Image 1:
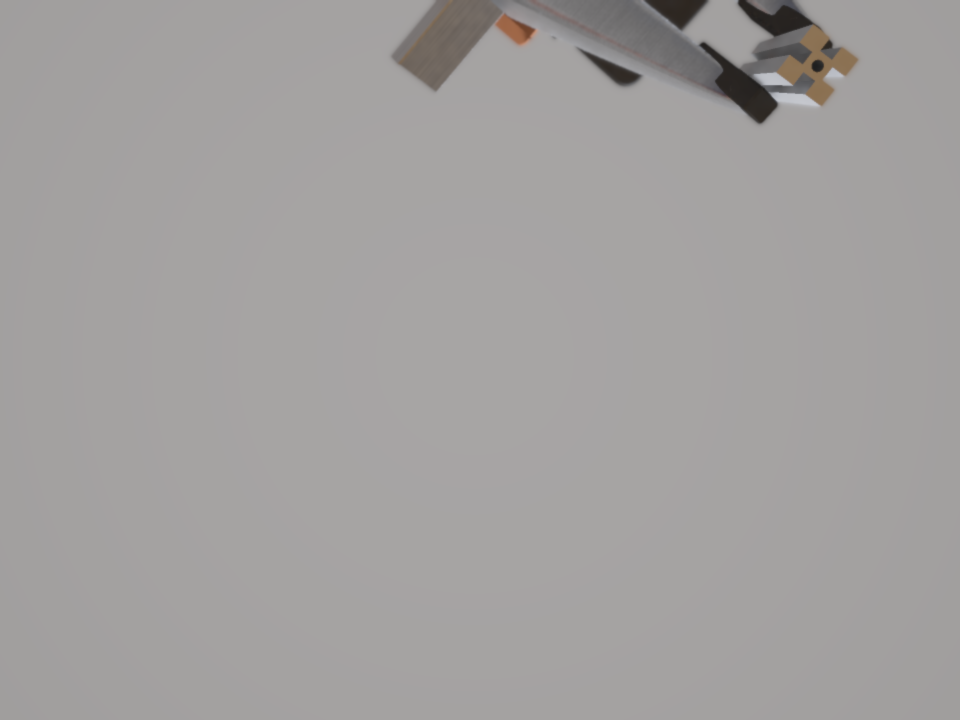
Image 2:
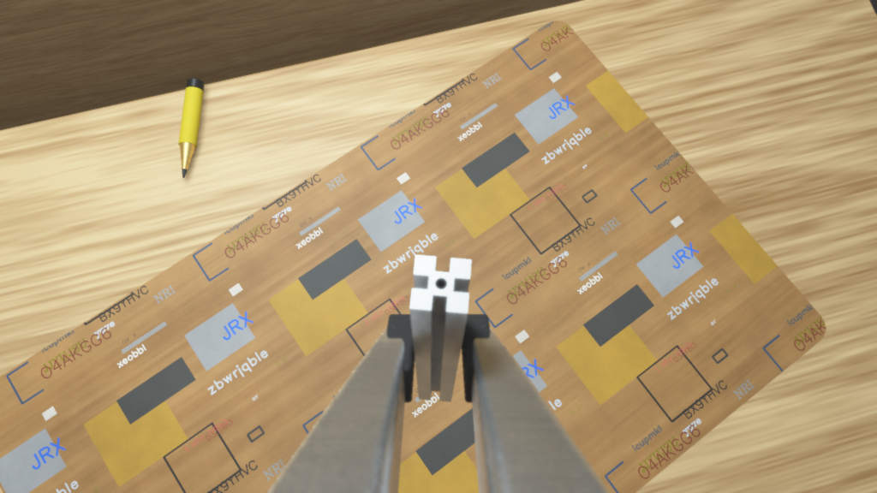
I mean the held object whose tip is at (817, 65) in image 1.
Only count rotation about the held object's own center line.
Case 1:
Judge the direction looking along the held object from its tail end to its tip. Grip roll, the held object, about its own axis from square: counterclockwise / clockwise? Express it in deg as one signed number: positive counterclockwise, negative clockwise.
-5
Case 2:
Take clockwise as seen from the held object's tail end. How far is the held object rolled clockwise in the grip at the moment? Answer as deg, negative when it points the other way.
5
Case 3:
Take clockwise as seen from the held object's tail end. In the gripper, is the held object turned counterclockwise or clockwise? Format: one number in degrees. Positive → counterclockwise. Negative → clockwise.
-5
